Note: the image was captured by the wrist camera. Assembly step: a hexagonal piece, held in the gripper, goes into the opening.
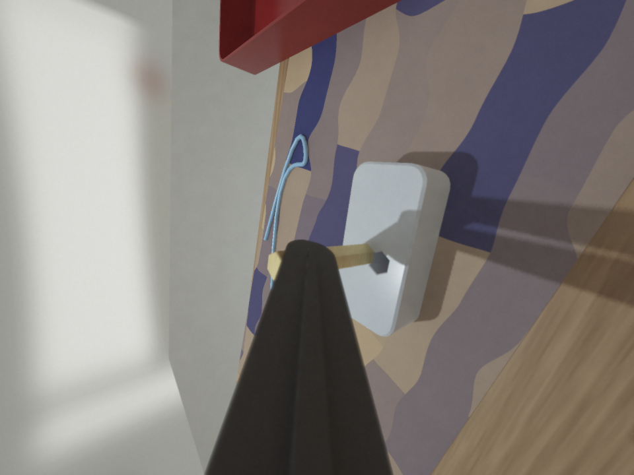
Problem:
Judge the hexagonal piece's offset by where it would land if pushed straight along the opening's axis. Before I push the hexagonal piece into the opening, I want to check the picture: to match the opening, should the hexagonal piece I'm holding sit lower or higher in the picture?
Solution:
lower

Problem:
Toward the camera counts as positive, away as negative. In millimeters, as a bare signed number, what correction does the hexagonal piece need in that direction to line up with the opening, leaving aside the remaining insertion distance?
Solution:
7.6

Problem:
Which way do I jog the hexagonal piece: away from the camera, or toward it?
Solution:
toward
